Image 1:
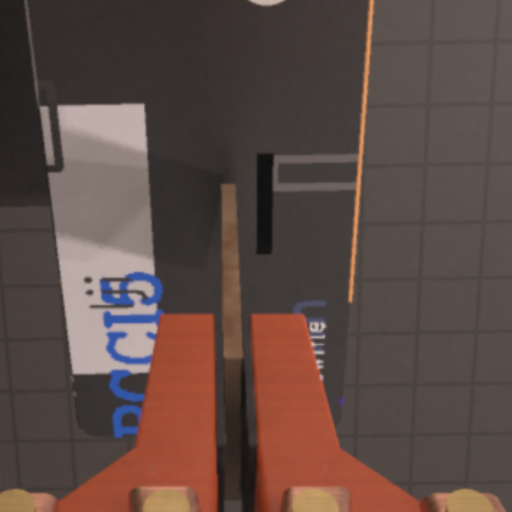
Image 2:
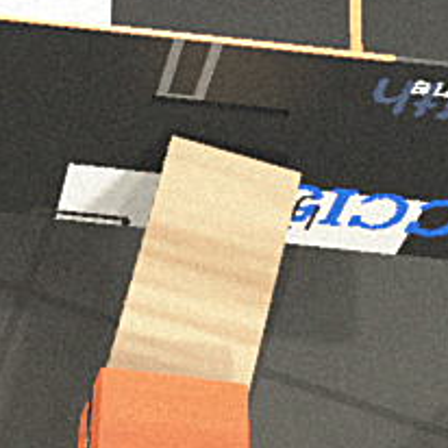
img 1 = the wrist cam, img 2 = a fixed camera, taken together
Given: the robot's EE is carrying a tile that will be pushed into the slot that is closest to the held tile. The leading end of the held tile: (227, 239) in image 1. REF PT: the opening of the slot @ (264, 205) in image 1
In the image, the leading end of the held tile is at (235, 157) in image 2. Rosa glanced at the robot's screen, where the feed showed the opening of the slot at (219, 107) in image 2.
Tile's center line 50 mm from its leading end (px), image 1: (231, 404)
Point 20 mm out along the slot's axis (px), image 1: (271, 276)
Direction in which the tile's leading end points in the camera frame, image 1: [0.01, -0.36, 0.93]
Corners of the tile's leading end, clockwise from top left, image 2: (172, 134), (301, 172), (297, 180), (169, 142)
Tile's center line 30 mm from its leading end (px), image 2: (193, 316)
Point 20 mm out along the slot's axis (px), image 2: (217, 216)
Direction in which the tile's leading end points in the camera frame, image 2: [0.29, -0.87, 0.40]
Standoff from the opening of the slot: 4 mm
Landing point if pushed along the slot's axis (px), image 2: (235, 134)
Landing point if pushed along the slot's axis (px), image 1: (227, 224)
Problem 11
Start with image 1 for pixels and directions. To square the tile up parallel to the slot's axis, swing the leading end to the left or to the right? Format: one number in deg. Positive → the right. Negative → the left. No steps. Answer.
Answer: 0
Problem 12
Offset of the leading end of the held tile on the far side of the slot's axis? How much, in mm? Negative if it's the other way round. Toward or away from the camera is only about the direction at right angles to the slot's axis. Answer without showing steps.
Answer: 4
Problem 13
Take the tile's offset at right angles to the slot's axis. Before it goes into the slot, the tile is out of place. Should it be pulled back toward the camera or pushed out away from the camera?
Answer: Pulled back
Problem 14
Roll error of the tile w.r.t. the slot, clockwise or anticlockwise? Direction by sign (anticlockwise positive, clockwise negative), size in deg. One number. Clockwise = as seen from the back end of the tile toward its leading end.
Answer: -1
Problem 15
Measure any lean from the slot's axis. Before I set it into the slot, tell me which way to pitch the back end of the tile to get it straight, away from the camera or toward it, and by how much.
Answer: Away from the camera by 11°
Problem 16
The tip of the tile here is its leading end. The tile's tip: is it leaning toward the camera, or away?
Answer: away
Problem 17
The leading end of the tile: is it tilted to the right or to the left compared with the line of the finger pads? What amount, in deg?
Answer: Right, 1°
